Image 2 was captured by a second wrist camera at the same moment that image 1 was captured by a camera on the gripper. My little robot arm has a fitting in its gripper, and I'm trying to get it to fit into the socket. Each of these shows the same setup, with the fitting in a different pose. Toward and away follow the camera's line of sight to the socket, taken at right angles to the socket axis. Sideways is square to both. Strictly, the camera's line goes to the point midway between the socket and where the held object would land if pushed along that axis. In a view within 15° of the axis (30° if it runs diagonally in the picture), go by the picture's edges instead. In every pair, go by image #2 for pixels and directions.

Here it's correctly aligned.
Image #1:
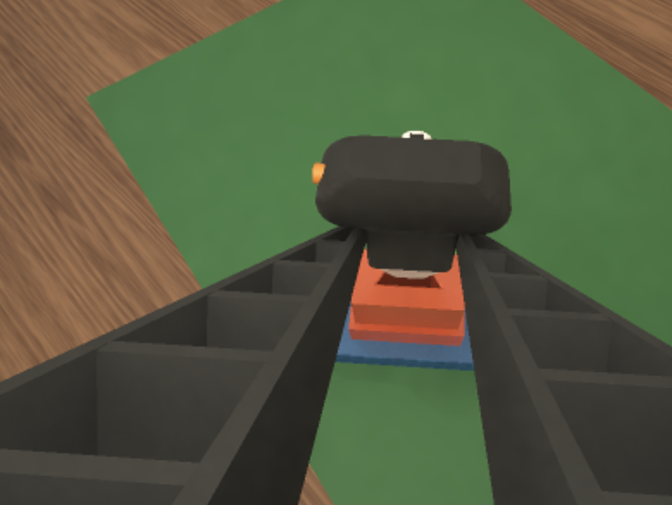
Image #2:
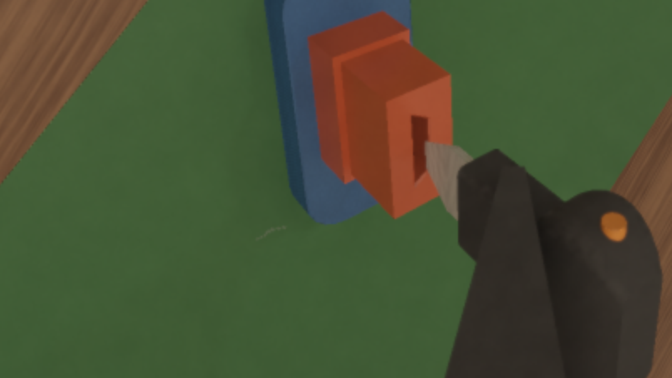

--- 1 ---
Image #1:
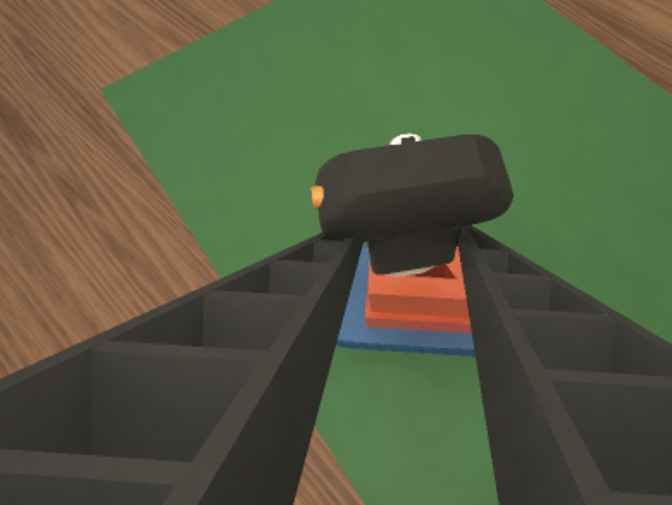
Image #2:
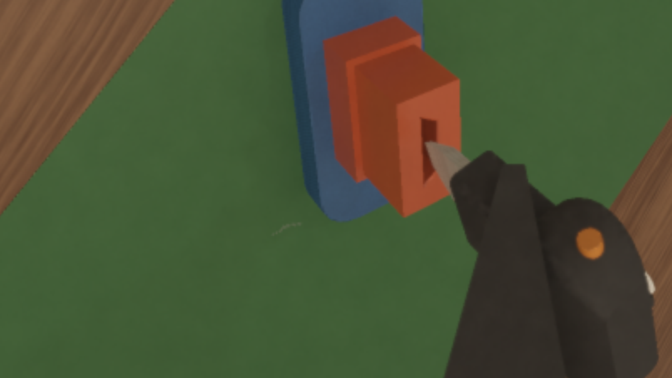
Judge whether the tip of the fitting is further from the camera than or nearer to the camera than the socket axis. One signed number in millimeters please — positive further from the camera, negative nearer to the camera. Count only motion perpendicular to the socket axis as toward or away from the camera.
-5.6
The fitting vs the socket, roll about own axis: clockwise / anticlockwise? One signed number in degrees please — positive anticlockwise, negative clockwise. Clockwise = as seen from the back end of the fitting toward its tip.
13

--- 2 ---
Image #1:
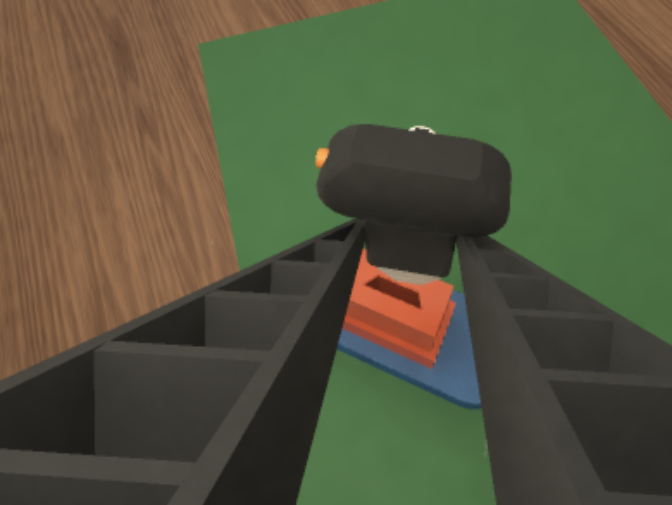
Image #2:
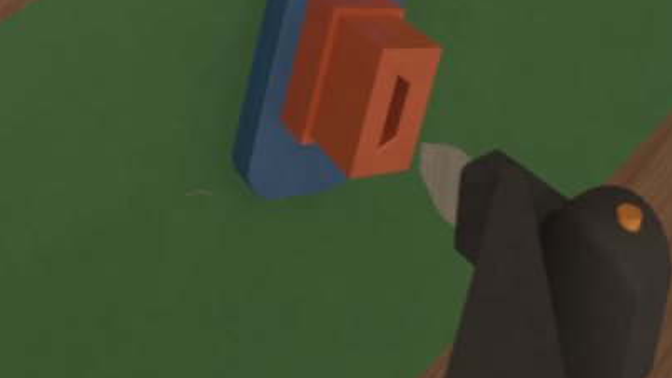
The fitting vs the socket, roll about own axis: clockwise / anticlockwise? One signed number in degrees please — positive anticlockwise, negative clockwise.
13

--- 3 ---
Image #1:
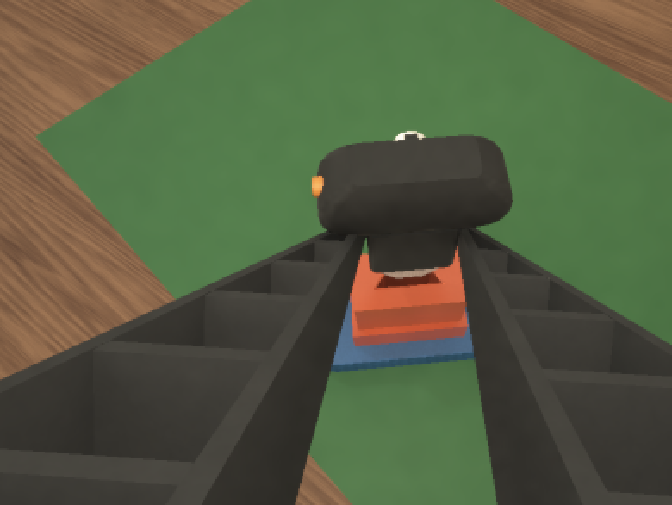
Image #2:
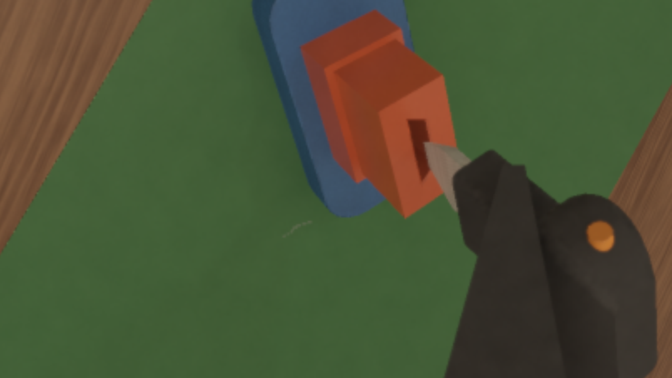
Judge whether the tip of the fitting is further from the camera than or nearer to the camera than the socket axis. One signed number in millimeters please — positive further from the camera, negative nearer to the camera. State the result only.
0.2
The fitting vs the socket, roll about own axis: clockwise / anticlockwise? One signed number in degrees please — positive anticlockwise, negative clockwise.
0

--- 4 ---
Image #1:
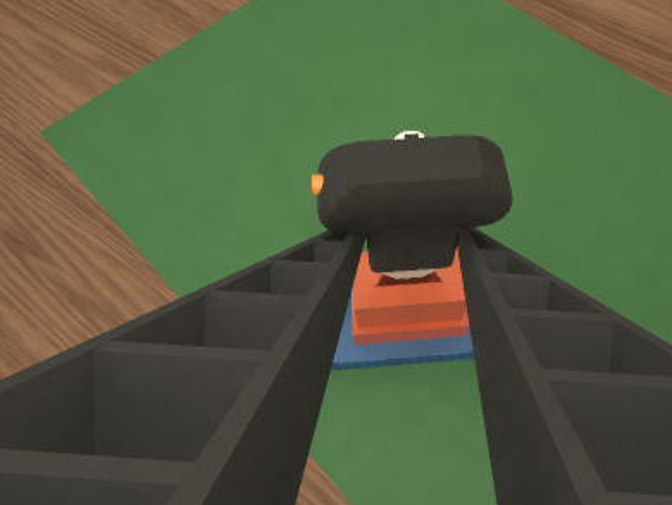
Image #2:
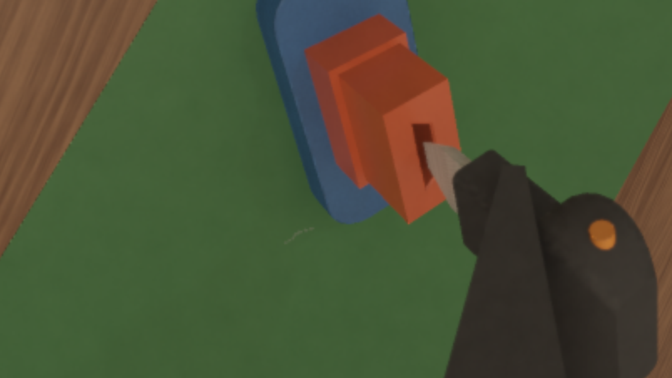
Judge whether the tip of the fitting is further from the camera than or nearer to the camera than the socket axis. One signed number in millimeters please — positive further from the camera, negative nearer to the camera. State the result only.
0.0
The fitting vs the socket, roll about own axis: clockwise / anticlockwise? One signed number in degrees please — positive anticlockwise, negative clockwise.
0
